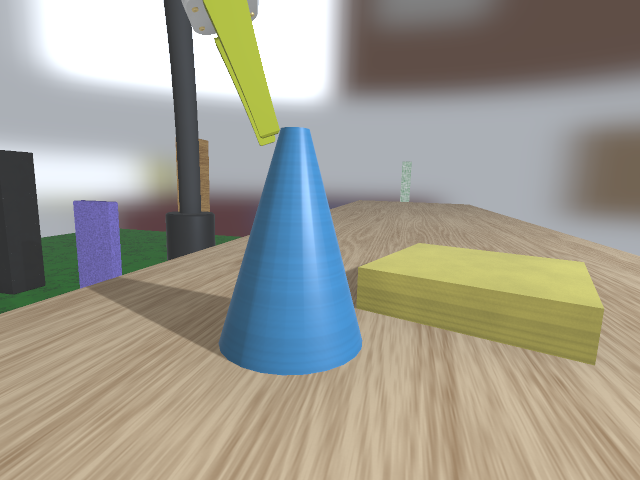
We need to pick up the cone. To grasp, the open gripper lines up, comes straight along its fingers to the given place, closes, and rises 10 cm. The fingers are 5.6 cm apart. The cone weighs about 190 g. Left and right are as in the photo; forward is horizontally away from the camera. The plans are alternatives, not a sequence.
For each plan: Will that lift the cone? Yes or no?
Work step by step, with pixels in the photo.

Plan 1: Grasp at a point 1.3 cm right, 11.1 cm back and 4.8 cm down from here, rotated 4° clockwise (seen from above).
Open fingertips: (266, 200) and (261, 206)
Their height above the table: 7.2 cm
Way in: a finger hits the cone at (268, 178).
Answer: No

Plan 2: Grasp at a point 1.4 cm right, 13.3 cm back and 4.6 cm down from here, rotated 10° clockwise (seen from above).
Open fingertips: (248, 206) and (268, 200)
Their height above the table: 7.3 cm
Way in: clear.
The fingers overlap it by 1.2 cm from their tips.
They meet a corner or a slope.
That's too steep for friction to hold.
Answer: No

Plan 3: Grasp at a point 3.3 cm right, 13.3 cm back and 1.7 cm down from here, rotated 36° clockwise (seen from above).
Open fingertips: (265, 137) and (321, 150)
Their height above the table: 10.3 cm
Way in: clear.
The fingers overlap it by 1.0 cm from their tips.
Width at the pads: 1.8 cm
Once gripped, the pads press on it about 15° from head-on.
Weight: about 190 g
Center of mass: (292, 278)
The pads can hold that.
Answer: Yes

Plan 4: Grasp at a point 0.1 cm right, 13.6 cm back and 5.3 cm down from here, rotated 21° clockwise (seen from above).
Open fingertips: (205, 221) and (253, 211)
Their height above the table: 6.7 cm
Way in: clear.
Between the pads: nothing. They close 0.4 cm to the side of it.
Answer: No

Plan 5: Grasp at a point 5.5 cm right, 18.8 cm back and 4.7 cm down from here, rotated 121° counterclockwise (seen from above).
Open fingertips: (282, 221) and (395, 214)
Their height above the table: 7.2 cm
Way in: clear.
Between the pads: nothing. They close 3.9 cm to the side of it.
Answer: No

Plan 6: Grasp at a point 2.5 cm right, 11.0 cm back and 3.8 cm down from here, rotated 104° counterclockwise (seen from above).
Open fingertips: (235, 185) and (329, 187)
Their height above the table: 8.2 cm
Way in: clear.
The fingers overlap it by 3.4 cm from their tips.
They meet a corner or a slope.
That's too steep for friction to hold.
Answer: No
